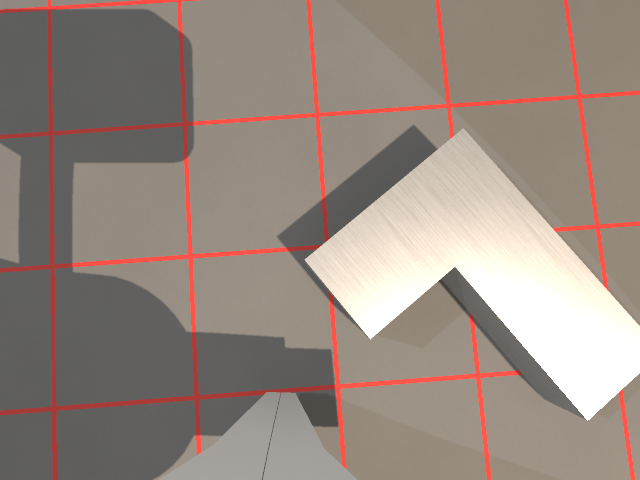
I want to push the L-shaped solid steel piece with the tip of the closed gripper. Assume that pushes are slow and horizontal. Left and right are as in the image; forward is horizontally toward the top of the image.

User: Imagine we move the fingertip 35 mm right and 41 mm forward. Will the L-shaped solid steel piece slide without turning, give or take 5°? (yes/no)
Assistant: no
